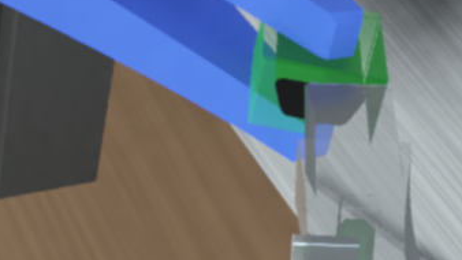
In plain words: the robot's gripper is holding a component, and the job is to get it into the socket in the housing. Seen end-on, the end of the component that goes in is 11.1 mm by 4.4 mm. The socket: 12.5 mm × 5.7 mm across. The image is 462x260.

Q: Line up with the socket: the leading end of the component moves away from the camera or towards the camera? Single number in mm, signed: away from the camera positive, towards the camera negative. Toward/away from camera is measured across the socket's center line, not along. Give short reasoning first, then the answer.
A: Tip at [347, 98], socket at [317, 103]
Gap along the axis ≈ 6.6 mm
Pushed straight in, it lands at [345, 75]
Its miss has a component of 26.2 px towards the camera
Scale that way ≈ 6.61 px/mm
Offset = 26.2 / 6.61 = 4.0 mm
Answer: 4.0

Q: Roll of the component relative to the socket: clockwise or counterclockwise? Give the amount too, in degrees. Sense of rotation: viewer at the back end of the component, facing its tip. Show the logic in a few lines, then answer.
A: Across its tip, its midline runs from [306, 97] to [387, 99]
Matched to the socket, that would run from [307, 90] to [386, 106]
So it's rolled about 10° counterclockwise
Answer: 10° counterclockwise

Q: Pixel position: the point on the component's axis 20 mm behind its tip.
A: [352, 178]

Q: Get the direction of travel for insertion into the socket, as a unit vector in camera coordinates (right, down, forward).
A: [0.05, -0.50, 0.87]

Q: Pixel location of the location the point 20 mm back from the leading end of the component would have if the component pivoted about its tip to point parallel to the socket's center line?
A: [352, 178]
